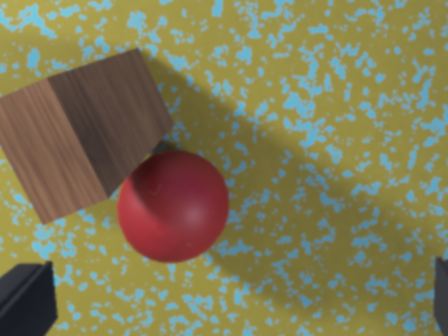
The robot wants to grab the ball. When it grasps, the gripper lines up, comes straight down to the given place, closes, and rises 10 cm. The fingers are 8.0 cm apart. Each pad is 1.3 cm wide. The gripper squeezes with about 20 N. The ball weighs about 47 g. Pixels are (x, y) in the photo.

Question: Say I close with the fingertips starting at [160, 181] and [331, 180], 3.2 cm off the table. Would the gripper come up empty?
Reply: Yes
